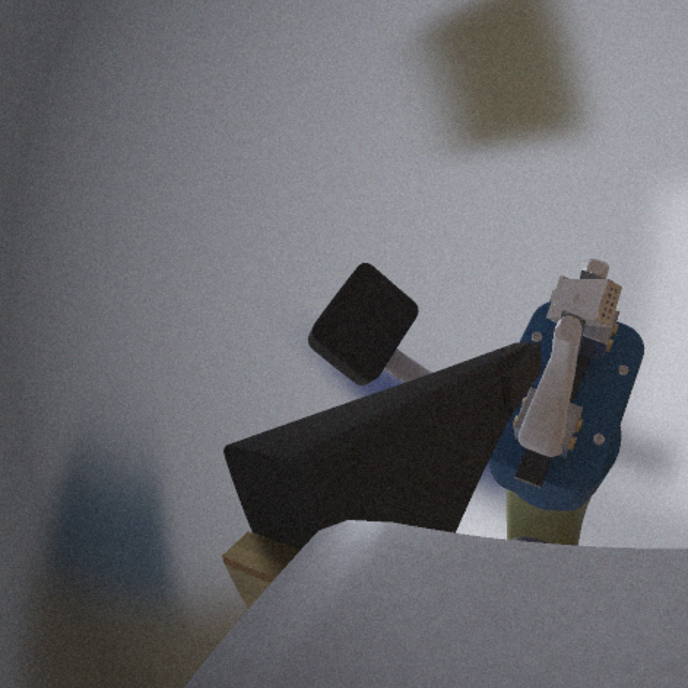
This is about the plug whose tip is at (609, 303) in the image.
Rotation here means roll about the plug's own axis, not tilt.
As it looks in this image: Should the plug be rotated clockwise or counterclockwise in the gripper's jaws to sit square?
clockwise
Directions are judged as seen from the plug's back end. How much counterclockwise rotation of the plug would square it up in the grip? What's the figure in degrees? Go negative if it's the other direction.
18
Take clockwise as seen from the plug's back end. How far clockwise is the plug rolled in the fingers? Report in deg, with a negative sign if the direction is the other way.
18
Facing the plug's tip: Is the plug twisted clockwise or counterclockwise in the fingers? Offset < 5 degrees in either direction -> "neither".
counterclockwise
